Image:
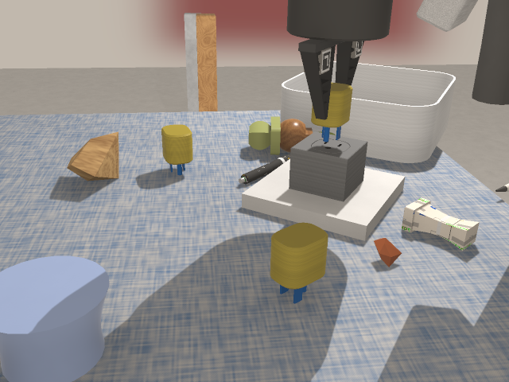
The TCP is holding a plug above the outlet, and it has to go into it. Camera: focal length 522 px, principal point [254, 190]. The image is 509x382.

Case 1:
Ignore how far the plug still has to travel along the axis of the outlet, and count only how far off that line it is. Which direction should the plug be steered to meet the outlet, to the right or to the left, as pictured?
It should be steered to the right.
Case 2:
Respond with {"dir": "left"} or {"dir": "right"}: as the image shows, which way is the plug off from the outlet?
{"dir": "left"}
